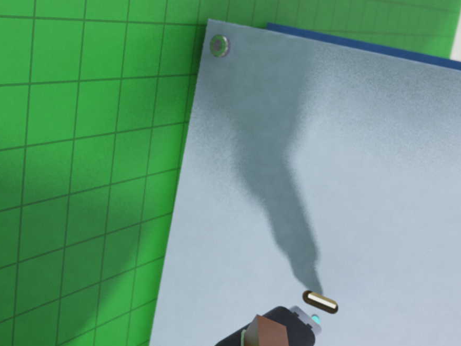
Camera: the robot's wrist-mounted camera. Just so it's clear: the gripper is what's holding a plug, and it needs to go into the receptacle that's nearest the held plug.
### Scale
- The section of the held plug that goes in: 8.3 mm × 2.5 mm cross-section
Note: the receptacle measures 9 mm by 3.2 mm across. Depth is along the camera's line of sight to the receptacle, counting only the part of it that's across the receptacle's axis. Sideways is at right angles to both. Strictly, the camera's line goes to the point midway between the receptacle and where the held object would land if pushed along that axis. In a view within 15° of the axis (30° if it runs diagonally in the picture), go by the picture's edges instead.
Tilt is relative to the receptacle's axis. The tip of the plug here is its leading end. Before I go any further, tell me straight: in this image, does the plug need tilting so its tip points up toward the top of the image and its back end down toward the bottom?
No
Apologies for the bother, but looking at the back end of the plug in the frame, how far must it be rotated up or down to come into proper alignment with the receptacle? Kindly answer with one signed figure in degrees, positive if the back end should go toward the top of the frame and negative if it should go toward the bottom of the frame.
+2°
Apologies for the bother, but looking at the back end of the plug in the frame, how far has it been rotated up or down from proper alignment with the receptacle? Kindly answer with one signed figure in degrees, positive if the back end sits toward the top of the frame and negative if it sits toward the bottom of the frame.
-2°
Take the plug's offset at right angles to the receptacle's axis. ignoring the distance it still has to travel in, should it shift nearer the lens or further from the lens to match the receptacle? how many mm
nearer the lens, 2 mm
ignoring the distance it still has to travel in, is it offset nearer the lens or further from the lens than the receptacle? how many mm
further from the lens, 2 mm
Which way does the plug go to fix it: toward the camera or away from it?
Toward the camera, 2 mm.
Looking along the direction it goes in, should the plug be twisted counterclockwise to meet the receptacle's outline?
Yes.
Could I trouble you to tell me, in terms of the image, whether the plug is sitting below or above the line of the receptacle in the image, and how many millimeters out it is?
Below, 2 mm
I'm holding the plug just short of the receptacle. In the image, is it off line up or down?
down
